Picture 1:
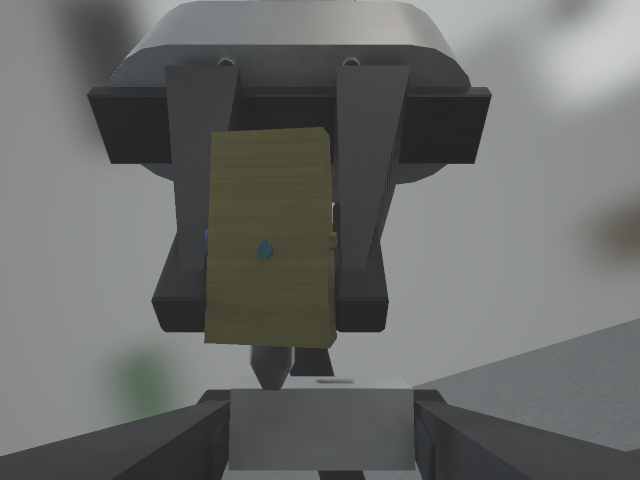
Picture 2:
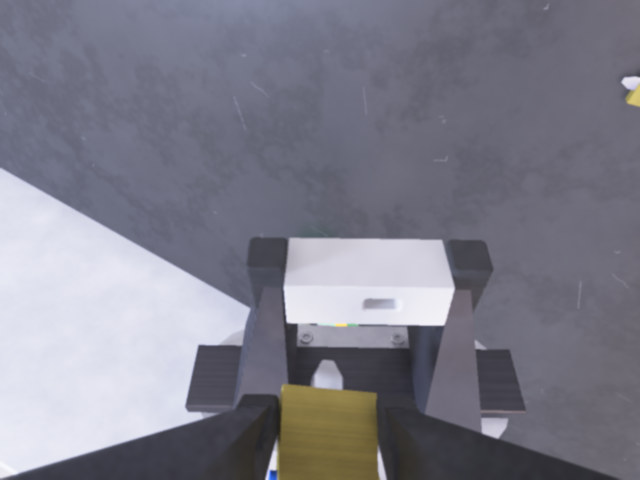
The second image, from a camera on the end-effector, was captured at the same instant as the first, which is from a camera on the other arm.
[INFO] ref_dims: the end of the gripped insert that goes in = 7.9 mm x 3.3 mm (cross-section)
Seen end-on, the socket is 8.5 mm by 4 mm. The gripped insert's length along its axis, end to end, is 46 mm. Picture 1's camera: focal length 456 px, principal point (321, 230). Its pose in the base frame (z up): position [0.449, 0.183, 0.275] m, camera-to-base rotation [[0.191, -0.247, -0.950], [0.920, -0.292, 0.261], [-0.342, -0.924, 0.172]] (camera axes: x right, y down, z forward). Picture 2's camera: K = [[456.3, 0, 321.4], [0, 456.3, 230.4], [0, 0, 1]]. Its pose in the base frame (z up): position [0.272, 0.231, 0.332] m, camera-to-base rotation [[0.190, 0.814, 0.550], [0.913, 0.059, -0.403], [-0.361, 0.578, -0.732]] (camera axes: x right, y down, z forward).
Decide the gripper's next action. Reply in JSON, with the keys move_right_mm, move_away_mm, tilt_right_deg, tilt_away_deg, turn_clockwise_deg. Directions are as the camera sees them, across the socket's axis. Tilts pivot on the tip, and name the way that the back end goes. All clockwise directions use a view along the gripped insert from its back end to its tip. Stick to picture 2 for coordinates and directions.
{"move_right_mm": 13.5, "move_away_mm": -18.7, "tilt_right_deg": 1, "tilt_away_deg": -7, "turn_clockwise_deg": -11}

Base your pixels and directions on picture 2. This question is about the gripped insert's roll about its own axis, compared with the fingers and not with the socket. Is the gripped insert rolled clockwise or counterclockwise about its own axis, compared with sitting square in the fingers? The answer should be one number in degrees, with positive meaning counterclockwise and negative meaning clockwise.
-11

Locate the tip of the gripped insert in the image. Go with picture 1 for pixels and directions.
(272, 389)

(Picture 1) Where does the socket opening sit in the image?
(336, 381)

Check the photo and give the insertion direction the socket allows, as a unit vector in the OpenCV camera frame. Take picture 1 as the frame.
[0.00, 0.99, -0.14]

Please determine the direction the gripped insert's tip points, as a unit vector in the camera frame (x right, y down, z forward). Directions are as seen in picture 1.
[0.00, 1.00, -0.01]

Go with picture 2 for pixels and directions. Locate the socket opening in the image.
(381, 305)

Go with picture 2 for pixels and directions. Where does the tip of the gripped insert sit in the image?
(327, 361)

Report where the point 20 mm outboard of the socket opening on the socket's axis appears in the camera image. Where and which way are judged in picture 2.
(390, 385)

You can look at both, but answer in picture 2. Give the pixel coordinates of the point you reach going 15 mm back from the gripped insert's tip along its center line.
(326, 422)

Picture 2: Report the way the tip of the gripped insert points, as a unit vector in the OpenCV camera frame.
[0.02, -0.75, 0.67]

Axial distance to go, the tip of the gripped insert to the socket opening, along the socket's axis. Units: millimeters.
2.3 mm

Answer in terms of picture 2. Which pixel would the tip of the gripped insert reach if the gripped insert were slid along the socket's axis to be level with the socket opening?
(327, 353)

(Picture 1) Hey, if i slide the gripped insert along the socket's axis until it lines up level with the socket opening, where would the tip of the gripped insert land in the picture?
(271, 402)

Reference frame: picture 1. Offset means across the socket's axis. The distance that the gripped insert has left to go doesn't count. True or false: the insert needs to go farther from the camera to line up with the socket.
True

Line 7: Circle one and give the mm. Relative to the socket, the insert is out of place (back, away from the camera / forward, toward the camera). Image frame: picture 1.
Forward, toward the camera, 19.2 mm
